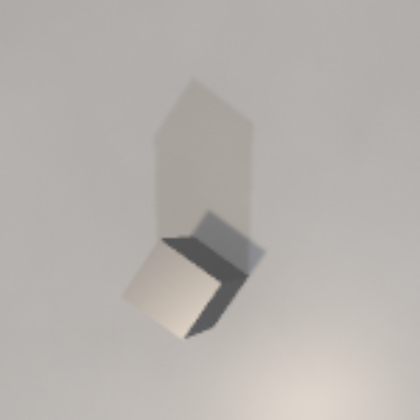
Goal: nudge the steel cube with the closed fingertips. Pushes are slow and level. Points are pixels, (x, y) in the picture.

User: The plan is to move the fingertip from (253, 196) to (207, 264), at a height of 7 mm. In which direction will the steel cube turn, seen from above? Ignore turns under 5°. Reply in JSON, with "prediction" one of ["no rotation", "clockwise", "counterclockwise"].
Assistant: {"prediction": "no rotation"}
